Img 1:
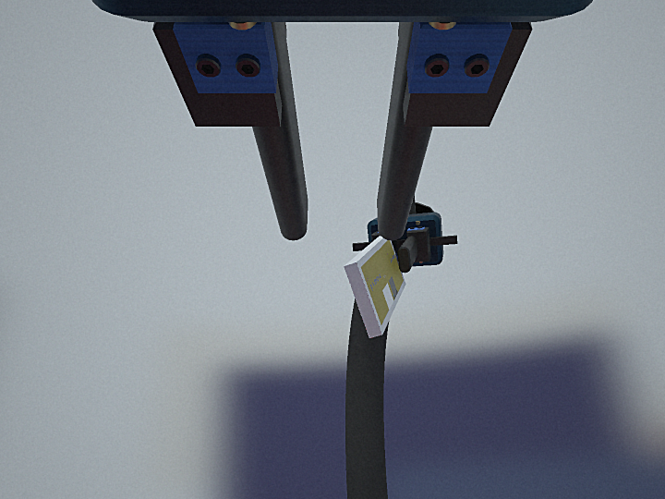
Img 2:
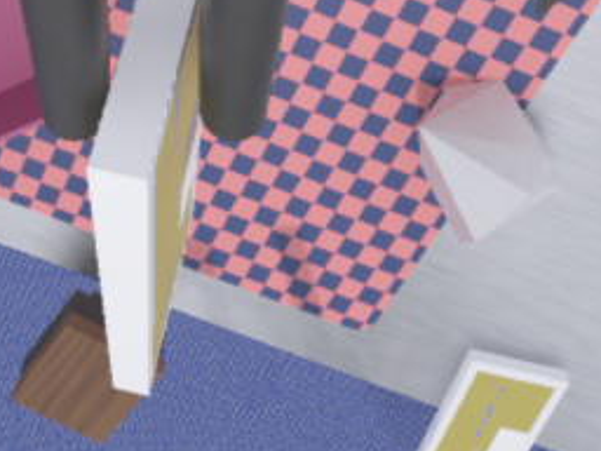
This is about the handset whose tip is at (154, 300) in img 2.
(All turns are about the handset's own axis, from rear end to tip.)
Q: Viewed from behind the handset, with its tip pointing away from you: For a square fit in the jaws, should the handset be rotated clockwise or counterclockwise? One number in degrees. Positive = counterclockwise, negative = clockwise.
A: 14
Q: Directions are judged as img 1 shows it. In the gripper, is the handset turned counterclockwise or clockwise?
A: Counterclockwise
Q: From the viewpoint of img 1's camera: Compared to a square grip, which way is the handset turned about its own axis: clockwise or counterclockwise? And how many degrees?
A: 14° counterclockwise
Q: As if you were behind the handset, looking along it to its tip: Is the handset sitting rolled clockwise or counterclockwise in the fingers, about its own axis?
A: Clockwise
